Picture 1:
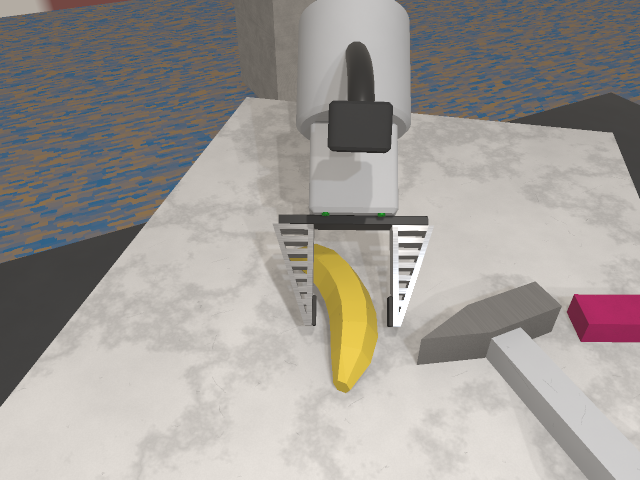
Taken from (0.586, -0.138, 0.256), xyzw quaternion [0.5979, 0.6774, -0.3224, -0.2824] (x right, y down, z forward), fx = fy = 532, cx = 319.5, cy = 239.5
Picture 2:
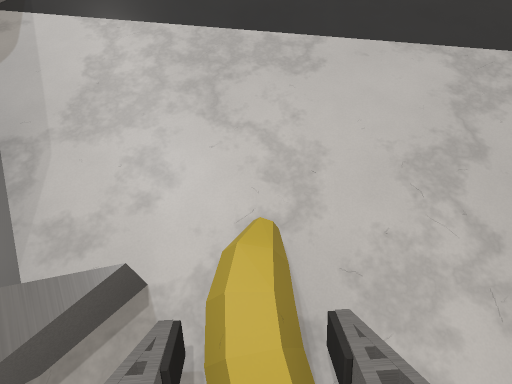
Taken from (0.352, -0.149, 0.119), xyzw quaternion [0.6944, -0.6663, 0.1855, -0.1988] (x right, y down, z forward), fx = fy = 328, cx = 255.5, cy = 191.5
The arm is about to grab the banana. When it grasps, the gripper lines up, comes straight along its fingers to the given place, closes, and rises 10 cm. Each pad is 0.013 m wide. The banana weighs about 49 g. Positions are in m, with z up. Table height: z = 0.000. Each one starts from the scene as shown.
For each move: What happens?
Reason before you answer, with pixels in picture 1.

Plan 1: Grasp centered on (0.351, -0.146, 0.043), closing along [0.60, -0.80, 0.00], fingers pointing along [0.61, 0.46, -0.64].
Open fingertips: (326, 281) and (388, 256)
Their height above the table: 0.043 m
Way in: clear.
Between the pads: nothing. They close 0.016 m to the side of it.
Answer: The fingers miss it, and close on air.

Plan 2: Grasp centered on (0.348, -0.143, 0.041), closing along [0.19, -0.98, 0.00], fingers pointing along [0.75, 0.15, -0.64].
Open fingertips: (325, 270) and (398, 267)
Their height above the table: 0.041 m
Way in: clear.
Between the pads: nothing. They close 0.013 m to the side of it.
Answer: The fingers miss it, and close on air.

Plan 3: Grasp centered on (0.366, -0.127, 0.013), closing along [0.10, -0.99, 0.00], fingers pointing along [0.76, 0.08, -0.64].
Open fingertips: (348, 323) and (421, 324)
Their height above the table: 0.013 m
Way in: a finger hits the banana at (339, 280).
Answer: A finger hits the banana on the way in.

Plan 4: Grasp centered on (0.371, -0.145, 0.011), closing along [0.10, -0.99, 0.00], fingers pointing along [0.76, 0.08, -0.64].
Open fingertips: (319, 329) and (392, 330)
Their height above the table: 0.011 m
Way in: clear.
The fingers overlap it by 0.030 m from their tips.
Width at the pads: 0.029 m
Once gripped, the pads press on it about 10° from head-on.
Weight: about 49 g
Center of mass: (339, 299)
The pads can hold that.
Answer: It's held firmly, and lifts cleanly.

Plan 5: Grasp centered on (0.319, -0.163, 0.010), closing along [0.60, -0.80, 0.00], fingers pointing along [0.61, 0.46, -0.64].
Open fingertips: (306, 282) and (361, 260)
Their height above the table: 0.010 m
Way in: clear.
The fingers overlap it by 0.023 m from their tips.
Width at the pads: 0.028 m
Once gripped, the pads press on it head-on.
Weight: about 49 g
Center of mass: (339, 299)
The pads can hold that.
Answer: It's held firmly, and lifts cleanly.

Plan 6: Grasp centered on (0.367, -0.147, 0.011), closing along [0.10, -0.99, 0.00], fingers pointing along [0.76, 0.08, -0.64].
Open fingertips: (315, 325) and (388, 326)
Their height above the table: 0.011 m
Way in: clear.
The fingers overlap it by 0.031 m from their tips.
Width at the pads: 0.030 m
Once gripped, the pads press on it about 10° from head-on.
Weight: about 49 g
Center of mass: (339, 299)
The pads can hold that.
Answer: It's held firmly, and lifts cleanly.

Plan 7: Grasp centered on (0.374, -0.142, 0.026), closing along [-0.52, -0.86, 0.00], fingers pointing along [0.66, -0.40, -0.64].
Open fingertips: (330, 300) and (392, 335)
Their height above the table: 0.026 m
Way in: a finger hits the banana at (338, 290).
Answer: A finger hits the banana on the way in.
